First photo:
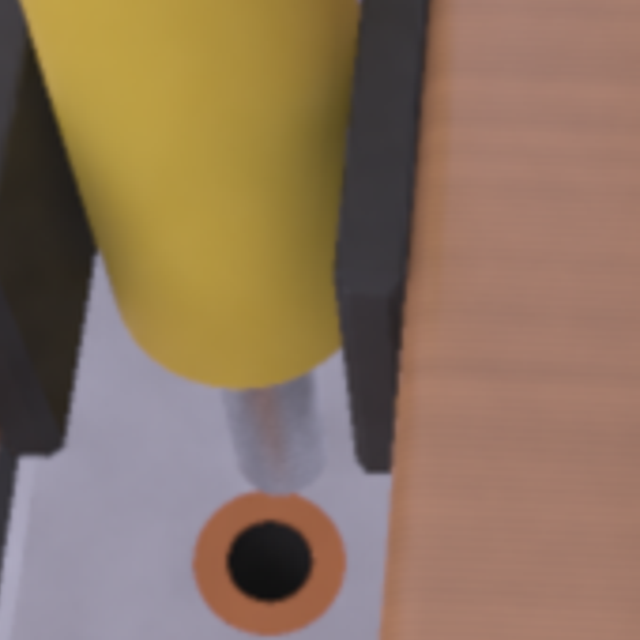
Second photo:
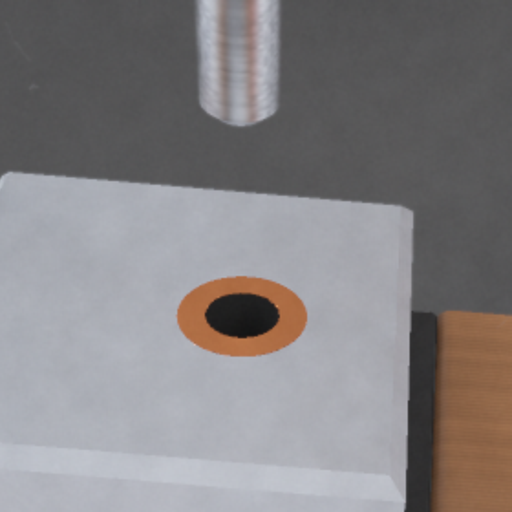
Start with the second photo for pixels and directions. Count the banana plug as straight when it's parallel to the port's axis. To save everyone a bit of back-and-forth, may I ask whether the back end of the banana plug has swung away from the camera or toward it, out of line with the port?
Toward
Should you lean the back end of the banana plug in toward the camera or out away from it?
away
